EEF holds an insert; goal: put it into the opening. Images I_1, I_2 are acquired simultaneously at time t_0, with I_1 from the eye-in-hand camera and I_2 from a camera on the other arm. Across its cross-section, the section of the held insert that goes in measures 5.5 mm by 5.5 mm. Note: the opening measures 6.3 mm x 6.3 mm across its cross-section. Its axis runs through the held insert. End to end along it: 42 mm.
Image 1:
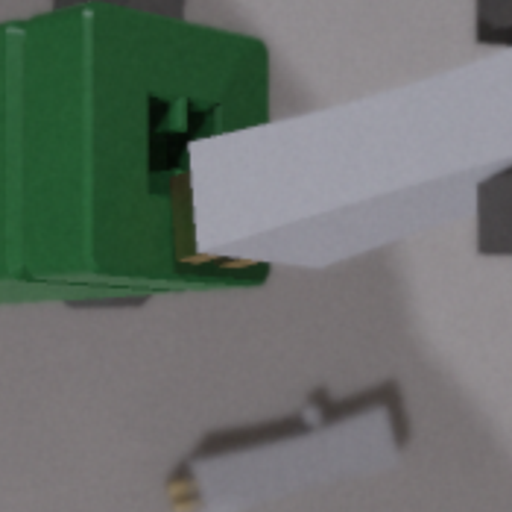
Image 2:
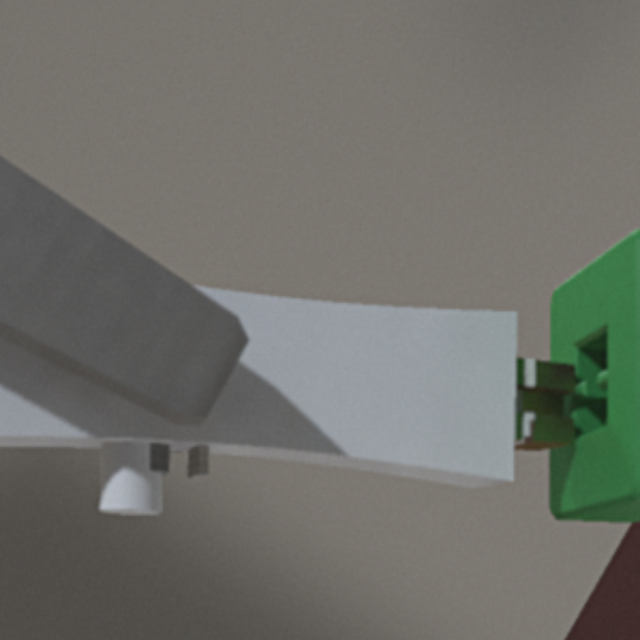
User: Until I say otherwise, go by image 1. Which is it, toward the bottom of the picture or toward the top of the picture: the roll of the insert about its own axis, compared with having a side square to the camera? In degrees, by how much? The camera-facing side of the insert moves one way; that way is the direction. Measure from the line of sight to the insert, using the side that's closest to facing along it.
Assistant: up, 18°
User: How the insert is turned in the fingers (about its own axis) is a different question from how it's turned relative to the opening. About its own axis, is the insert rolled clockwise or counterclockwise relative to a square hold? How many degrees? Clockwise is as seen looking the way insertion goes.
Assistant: clockwise, 2°
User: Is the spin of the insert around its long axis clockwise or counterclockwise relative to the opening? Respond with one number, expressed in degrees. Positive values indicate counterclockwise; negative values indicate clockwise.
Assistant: -2
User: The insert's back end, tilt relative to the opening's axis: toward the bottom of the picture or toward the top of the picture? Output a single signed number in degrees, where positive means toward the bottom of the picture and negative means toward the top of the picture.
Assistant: -8
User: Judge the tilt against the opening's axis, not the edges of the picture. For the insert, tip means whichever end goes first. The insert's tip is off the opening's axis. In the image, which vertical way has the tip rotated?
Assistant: Down
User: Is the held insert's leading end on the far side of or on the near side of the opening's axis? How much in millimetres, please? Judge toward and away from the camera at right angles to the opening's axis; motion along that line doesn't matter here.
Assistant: far side, 0.1 mm
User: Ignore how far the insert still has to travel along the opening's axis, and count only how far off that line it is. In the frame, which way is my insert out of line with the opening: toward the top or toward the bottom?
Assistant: bottom
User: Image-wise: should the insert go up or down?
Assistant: Up
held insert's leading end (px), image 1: [201, 224]
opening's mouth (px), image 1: [185, 149]
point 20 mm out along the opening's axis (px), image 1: [426, 115]
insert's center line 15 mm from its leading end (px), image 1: [375, 171]
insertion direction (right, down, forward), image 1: [-0.75, 0.01, 0.66]
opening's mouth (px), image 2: [589, 384]
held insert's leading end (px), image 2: [558, 409]
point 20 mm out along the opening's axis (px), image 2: [291, 361]
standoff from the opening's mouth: 0.5 mm
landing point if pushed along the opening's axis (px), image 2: [565, 409]
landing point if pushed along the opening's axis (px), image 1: [195, 224]
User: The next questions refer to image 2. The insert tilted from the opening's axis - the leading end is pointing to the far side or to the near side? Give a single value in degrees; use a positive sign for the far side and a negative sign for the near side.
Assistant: 8
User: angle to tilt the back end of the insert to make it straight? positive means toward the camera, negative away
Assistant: -8°
